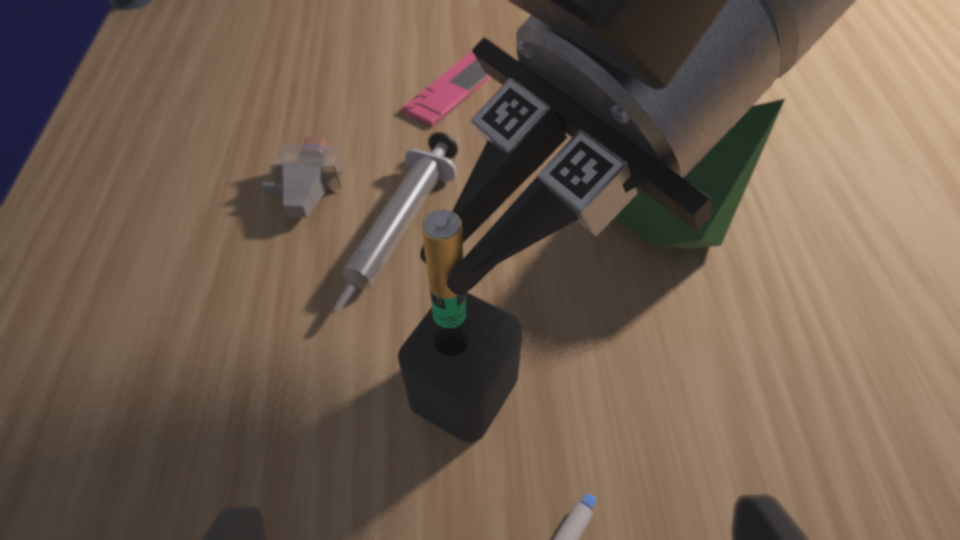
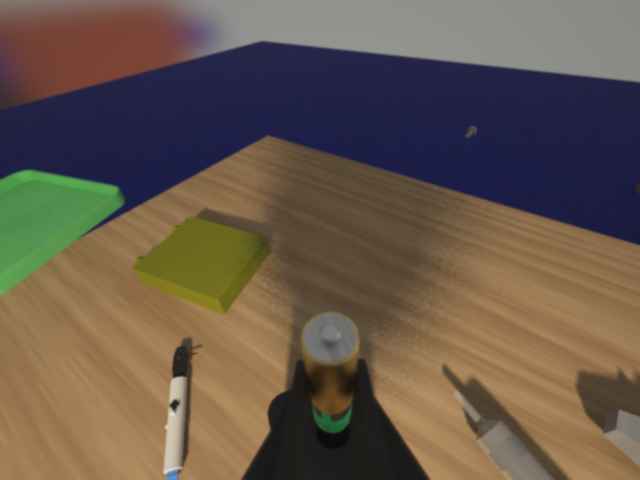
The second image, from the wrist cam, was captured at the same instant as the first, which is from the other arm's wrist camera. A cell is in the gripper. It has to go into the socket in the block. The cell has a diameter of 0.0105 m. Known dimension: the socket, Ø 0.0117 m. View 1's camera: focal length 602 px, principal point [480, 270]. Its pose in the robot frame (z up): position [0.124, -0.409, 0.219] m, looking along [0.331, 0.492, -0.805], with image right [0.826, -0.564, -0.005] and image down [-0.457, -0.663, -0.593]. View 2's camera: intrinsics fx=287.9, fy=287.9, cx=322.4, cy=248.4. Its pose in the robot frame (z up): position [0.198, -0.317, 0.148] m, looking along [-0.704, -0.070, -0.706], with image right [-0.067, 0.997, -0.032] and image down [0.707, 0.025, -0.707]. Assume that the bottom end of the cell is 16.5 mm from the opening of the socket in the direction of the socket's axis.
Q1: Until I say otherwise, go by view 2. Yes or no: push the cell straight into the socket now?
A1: Yes. It's lined up and straight, so slide it straight in.
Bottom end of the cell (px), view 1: [449, 314]
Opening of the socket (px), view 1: [451, 340]
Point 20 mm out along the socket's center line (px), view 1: [448, 308]
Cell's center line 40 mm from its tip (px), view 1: [442, 233]
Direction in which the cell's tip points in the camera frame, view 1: [0.01, 0.59, 0.80]
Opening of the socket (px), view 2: [332, 427]
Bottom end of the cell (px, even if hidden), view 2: [332, 411]
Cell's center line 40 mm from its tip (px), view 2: [330, 346]
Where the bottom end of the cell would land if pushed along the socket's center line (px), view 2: [332, 427]
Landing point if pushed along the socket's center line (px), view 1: [451, 340]
